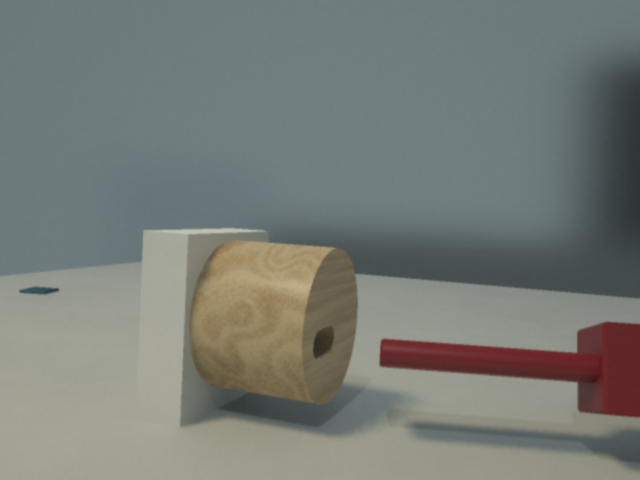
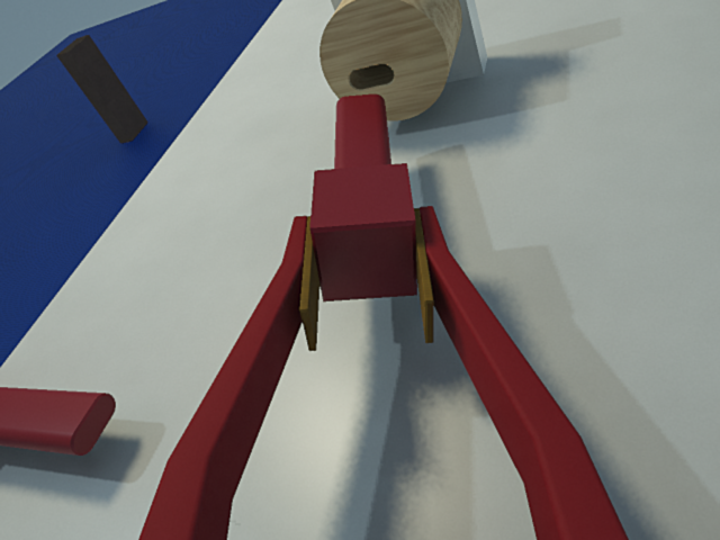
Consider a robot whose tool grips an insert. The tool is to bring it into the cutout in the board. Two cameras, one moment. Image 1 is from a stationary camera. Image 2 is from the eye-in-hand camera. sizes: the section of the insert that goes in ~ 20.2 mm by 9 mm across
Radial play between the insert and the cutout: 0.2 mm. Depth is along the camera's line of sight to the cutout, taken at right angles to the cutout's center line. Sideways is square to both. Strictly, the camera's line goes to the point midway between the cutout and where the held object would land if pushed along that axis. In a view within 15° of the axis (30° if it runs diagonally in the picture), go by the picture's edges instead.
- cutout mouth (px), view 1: (325, 342)
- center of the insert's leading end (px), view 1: (379, 352)
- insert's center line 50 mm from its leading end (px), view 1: (531, 364)
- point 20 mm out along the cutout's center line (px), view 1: (380, 349)
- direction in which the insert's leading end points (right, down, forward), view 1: [-0.99, -0.06, 0.09]
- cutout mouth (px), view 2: (371, 77)
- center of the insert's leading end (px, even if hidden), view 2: (360, 104)
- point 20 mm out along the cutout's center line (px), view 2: (359, 102)
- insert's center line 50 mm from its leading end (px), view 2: (363, 171)
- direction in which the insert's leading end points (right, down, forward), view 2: [-0.02, -0.66, 0.75]
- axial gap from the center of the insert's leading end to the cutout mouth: 20 mm
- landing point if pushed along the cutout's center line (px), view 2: (372, 80)
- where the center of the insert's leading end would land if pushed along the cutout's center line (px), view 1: (324, 345)
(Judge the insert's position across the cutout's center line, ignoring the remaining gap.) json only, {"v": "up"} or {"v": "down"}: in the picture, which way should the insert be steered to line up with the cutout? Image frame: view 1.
{"v": "up"}
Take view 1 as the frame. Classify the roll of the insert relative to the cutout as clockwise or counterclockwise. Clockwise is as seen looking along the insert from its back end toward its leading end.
clockwise
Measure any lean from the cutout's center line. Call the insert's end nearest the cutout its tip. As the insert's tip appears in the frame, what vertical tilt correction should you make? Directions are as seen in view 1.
Tip tilted up
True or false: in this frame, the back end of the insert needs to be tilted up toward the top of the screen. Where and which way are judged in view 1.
False
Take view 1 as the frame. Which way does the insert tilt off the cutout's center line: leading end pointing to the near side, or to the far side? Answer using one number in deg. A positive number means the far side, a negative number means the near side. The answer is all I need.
-16
